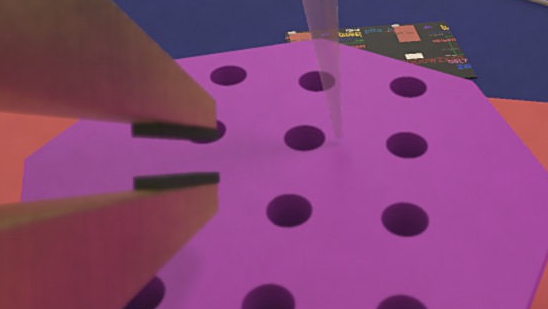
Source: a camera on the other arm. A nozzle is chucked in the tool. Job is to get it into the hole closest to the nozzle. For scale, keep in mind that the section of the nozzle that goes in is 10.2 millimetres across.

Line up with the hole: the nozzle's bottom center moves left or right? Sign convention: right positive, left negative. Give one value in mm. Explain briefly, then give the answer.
Bottom at (339, 136), hole at (305, 137)
Gap along the axis ≈ 2.2 mm
Pushed straight in, it lands at (339, 143)
Its miss has a component of 34.2 px right
Scale that way ≈ 3.79 px/mm
Offset = 34.2 / 3.79 = 9.0 mm
Answer: -9.0
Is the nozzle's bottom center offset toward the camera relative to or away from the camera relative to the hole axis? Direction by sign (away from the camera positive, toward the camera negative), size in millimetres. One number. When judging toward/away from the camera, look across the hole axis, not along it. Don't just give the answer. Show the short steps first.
Bottom at (339, 136), hole at (305, 137)
Gap along the axis ≈ 2.2 mm
Pushed straight in, it lands at (339, 143)
Its miss has a component of 5.6 px toward the camera
Scale that way ≈ 2.39 px/mm
Offset = 5.6 / 2.39 = 2.3 mm
Answer: -2.3
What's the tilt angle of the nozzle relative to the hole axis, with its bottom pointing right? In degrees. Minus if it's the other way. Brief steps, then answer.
Bottom at (339, 136)
30 mm back along its center line: (324, 28)
If it were straight, that would be at (340, 31)
The difference has a component of 16.1 px left
At about 4.41 px/mm, that's 16.1 / 4.41 = 3.7 mm
Its tail end leans asin(3.7 / 30) = 7° that way, so its bottom points right
Answer: 7
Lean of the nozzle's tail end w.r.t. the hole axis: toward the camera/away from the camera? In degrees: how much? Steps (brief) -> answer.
If it were straight, the nozzle would be seen about 52° from end-on
It's seen about 55° from end-on
Its tail end leans 55 - 52 = 3° away from the camera, so its bottom points toward the camera
Answer: Away, 3°
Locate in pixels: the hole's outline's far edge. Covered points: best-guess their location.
(305, 125)
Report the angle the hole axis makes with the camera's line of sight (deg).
51°
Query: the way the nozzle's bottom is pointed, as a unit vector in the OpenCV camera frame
[0.11, 0.75, 0.65]
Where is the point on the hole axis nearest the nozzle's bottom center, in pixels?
(304, 131)
